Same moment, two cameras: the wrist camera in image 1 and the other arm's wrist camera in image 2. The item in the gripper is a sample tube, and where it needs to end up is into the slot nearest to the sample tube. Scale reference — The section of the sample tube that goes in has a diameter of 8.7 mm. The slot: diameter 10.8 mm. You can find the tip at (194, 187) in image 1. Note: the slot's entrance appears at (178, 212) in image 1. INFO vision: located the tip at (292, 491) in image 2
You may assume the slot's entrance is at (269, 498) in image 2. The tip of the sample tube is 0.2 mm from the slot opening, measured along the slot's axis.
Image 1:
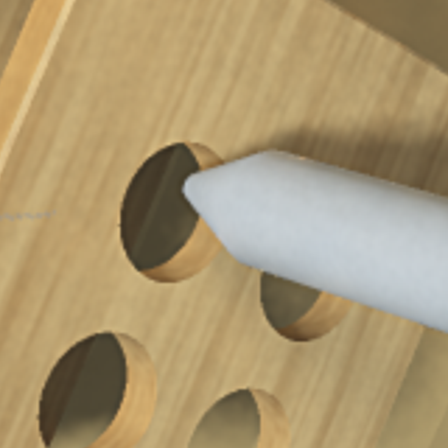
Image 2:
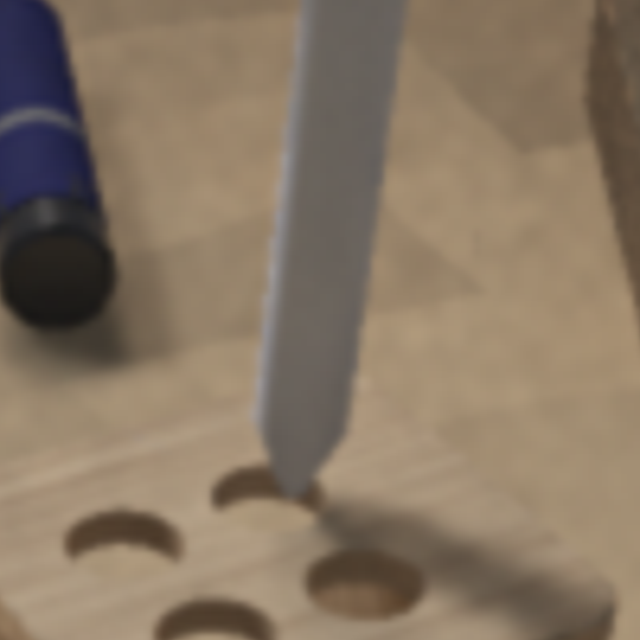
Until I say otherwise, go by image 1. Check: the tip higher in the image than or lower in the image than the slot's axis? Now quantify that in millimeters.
higher, 2.2 mm
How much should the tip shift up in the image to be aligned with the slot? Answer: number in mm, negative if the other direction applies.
-2.2
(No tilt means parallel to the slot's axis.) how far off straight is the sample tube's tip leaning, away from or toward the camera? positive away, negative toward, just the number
-3°
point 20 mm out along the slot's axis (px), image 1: (355, 275)
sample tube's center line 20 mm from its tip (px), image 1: (384, 245)
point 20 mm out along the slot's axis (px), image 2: (281, 308)
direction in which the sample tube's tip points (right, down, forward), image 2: [-0.11, 0.79, 0.61]
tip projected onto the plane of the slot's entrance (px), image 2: (292, 493)
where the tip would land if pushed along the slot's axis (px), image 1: (193, 186)
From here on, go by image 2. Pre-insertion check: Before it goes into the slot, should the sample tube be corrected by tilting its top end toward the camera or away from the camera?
Its top end should be tilted 2° away from the camera.
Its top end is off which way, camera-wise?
Toward the camera.
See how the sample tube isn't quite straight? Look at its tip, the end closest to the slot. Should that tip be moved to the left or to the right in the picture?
Right
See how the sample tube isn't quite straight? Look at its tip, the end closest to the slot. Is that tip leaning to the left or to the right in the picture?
Left
